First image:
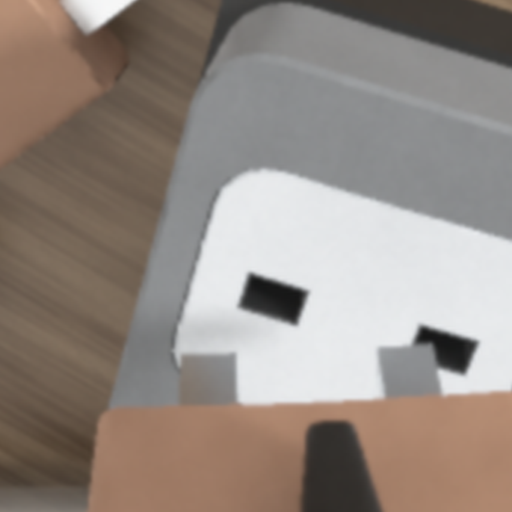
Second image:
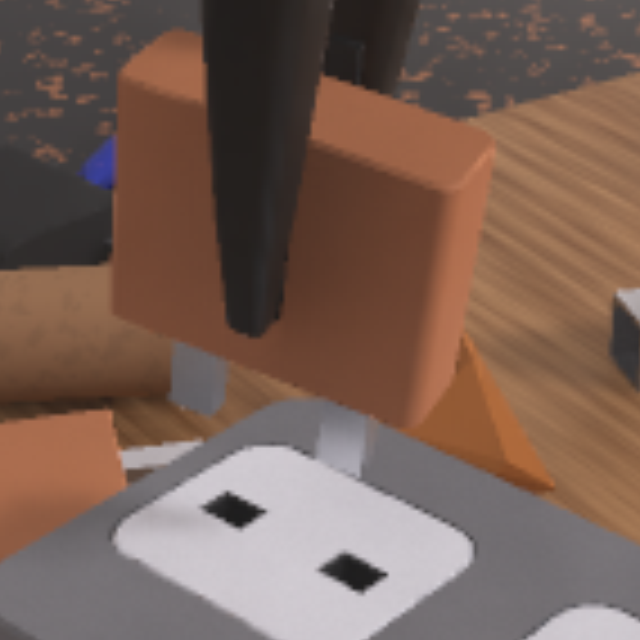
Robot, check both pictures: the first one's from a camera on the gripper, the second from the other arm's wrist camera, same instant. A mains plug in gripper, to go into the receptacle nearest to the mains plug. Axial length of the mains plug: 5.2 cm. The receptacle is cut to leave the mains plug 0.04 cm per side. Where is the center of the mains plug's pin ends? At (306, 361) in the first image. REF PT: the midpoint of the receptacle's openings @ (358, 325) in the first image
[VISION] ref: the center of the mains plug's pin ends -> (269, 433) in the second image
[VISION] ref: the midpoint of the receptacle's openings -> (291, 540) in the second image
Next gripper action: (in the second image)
Swing the mains plug's rear end 6.5 degrees left and 9.3 degrees away from the camera, pivoting on its leading end. Turn it 16.4 degrees clockwise, as seen from its rear end. Move the mains plug 2 mm right and 5 mm toward the camera. Then guide it straight in.

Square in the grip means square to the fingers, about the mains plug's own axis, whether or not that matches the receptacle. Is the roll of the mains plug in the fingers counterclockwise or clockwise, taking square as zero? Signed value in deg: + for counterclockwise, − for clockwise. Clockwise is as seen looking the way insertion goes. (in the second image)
0.0

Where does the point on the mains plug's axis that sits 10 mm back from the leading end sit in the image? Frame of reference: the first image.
(311, 417)

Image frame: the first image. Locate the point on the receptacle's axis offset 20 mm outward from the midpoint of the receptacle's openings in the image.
(341, 417)

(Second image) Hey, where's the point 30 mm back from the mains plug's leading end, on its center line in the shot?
(289, 251)

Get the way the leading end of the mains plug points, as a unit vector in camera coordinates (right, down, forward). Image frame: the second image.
[-0.05, 0.65, 0.76]

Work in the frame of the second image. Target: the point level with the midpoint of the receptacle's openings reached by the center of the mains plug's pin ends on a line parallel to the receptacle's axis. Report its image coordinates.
(273, 519)

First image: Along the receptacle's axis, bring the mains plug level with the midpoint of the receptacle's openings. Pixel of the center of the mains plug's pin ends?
(321, 300)
